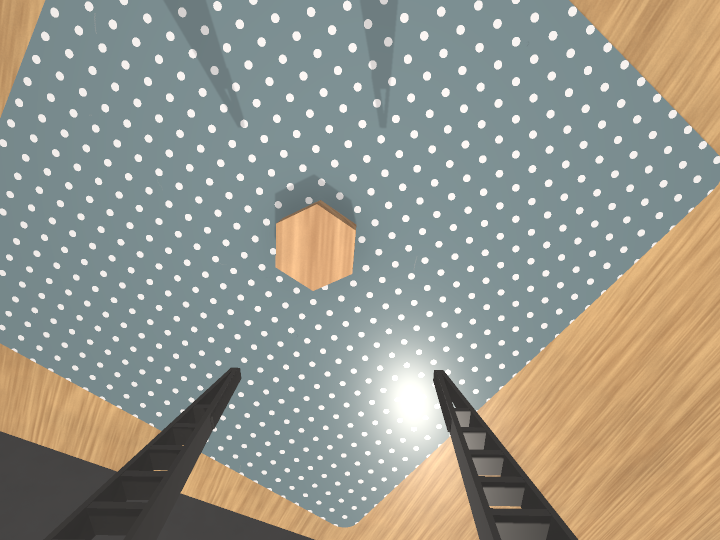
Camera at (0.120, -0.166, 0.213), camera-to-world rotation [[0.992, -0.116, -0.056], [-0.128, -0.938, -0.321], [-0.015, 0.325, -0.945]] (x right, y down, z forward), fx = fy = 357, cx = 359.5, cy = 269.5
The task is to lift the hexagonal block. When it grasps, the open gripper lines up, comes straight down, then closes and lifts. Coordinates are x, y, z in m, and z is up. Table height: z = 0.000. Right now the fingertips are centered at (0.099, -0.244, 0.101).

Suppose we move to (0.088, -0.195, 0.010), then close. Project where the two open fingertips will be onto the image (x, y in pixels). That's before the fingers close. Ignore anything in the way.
(254, 206) and (379, 207)

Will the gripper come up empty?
Yes.

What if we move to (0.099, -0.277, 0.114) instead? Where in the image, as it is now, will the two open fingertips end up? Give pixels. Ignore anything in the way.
(250, 471) and (445, 474)

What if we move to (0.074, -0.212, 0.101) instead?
(147, 302) and (352, 304)
